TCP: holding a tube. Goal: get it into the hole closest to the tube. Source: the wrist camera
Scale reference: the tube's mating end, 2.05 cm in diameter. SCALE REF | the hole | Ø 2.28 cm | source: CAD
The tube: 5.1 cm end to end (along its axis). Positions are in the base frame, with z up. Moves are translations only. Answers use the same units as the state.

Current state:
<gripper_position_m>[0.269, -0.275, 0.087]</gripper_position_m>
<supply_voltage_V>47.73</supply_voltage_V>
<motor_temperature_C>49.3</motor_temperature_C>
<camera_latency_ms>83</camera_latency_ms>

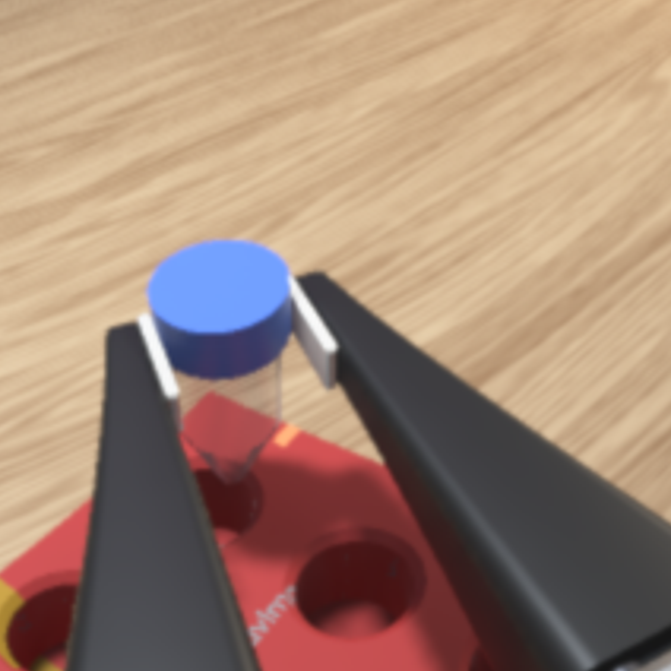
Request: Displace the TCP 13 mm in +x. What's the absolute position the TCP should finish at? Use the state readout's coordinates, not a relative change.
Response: [0.282, -0.275, 0.087]
